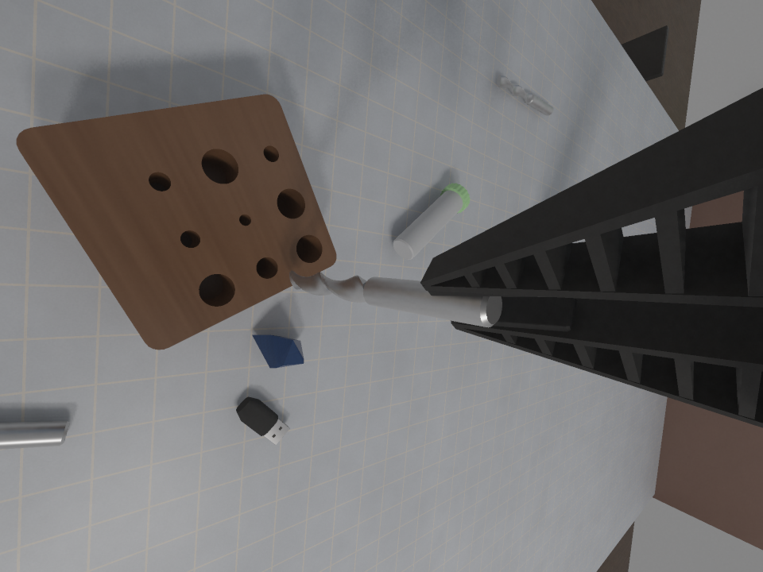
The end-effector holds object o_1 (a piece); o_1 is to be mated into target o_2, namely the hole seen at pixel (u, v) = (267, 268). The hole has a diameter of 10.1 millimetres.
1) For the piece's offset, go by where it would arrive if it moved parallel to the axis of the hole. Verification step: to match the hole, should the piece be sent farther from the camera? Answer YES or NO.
NO

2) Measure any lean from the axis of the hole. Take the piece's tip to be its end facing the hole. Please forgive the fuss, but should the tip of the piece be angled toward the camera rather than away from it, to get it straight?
No

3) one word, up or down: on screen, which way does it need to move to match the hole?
up

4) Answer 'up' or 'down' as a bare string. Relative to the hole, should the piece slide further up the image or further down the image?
up

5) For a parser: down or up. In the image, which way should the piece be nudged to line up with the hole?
up
